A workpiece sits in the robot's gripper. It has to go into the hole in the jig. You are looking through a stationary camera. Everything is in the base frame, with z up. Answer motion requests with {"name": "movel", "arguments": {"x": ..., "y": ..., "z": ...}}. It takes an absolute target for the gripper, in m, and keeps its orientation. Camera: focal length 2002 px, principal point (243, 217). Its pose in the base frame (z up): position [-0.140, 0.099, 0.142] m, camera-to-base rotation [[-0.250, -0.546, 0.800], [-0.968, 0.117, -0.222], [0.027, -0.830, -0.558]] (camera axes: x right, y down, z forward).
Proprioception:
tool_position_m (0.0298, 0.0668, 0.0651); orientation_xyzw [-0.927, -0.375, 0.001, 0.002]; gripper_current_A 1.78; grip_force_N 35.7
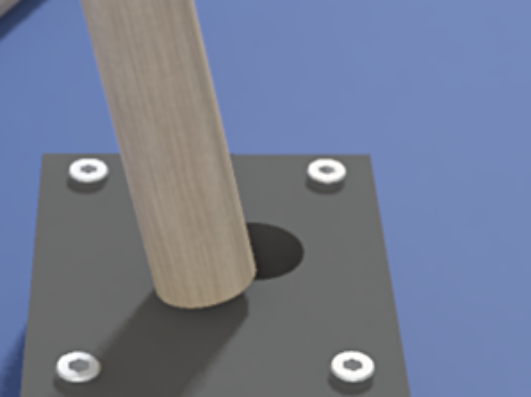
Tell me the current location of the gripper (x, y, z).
(0.0298, 0.0668, 0.0651)
